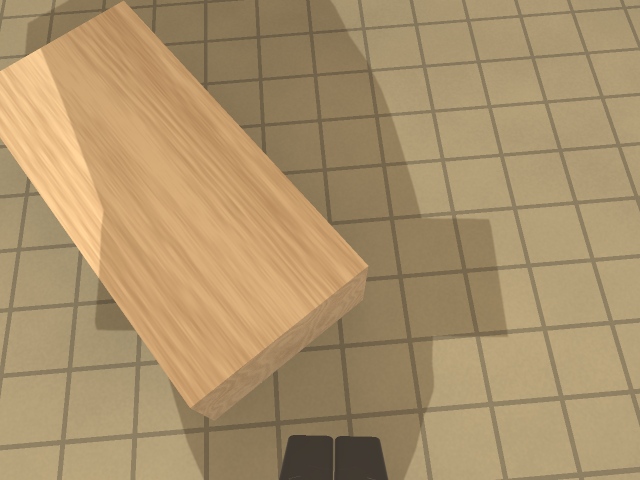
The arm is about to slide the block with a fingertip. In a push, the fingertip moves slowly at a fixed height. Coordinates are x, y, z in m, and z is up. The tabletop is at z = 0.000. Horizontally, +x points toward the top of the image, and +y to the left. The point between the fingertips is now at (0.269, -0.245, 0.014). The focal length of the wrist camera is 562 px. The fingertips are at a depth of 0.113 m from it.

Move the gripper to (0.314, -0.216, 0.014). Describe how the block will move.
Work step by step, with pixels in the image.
The push goes from (333, 476) to (205, 265).
In the image, it goes mostly up.
The center of mass is at (165, 195). Projected to the push's height, it's at (163, 191).
The push's line passes through the center of mass.
Pushing up, through the center of mass, slides it with almost no turn.
Answer: It slides along with almost no turn.
